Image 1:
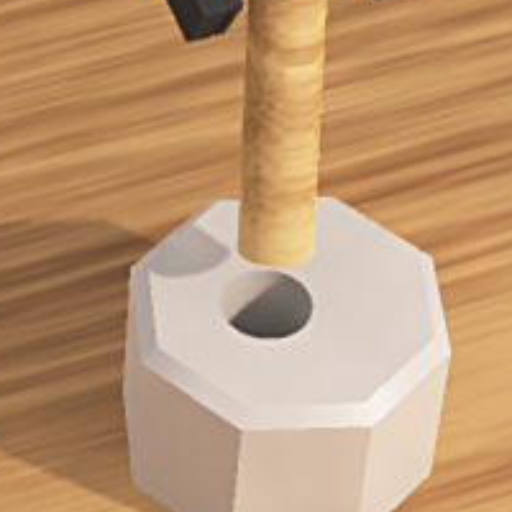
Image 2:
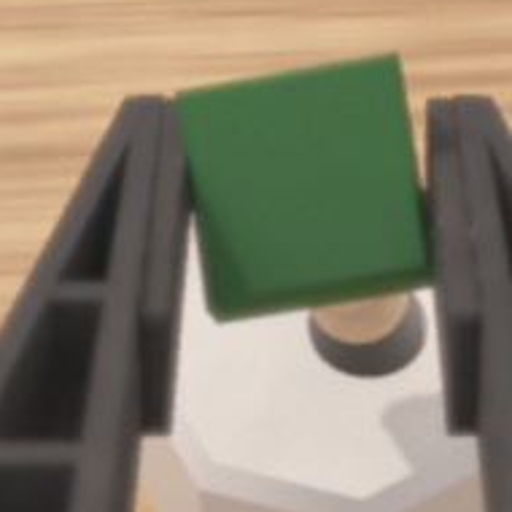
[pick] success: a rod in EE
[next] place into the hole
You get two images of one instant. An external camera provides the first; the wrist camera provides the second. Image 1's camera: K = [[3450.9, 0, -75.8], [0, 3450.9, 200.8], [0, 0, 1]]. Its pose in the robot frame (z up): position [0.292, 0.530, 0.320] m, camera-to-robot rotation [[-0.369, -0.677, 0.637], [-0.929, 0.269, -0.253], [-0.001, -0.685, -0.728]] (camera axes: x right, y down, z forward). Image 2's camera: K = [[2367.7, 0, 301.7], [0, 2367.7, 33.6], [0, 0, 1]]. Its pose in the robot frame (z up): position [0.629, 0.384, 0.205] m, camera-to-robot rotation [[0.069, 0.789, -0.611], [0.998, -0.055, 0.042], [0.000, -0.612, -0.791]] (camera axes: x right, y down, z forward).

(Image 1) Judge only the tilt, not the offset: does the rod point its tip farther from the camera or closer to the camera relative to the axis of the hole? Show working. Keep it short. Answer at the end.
If it were straight, the rod would be seen about 43° from end-on
It's seen about 64° from end-on
Its back end leans 64 - 43 = 21° farther from the camera, so its tip points closer to the camera
Answer: Closer

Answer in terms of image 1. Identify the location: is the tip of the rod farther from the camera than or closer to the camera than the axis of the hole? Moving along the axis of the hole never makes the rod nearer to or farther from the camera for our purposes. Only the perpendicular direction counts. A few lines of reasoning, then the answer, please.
Image 1: tip at (275, 250), hole at (266, 304)
Image 2: tip at (358, 293), hole at (367, 325)
Let g be the gap along the axis, d the offset away from image 1's camera, and s the offset to the right in image 1
s ≈ 0.3 mm
In image 1 it looks 6.2 mm out along the axis: 0.67 g + 0.74 d = 6.2
In image 2 it looks 2.7 mm out along the axis: 0.51 g - 0.79 d + 0.34 s = 2.7
Solving: g = 7.5 mm, d = 1.6 mm
Answer: Farther

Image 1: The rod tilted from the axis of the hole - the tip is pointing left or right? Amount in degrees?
Right, 3°

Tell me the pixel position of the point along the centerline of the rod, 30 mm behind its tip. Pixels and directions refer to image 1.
(286, 4)

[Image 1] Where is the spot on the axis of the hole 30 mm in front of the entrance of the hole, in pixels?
(286, 120)

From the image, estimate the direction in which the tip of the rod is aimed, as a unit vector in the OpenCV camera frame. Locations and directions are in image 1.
[0.00, 0.91, 0.42]

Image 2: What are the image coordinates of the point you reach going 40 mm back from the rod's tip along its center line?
(305, 186)

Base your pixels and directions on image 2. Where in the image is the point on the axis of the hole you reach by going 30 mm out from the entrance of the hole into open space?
(376, 128)

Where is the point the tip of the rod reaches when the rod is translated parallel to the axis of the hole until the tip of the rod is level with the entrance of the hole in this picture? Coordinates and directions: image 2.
(356, 337)

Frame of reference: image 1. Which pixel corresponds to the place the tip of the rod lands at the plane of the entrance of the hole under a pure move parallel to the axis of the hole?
(270, 294)

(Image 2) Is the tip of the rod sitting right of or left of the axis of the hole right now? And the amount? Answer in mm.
Left, 0.9 mm

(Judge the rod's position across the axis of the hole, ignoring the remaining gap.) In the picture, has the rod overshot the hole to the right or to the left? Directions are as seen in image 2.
It has overshot to the left.

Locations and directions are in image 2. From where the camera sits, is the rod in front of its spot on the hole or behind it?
in front

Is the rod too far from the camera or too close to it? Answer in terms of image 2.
Too close to the camera, by 1.3 mm.
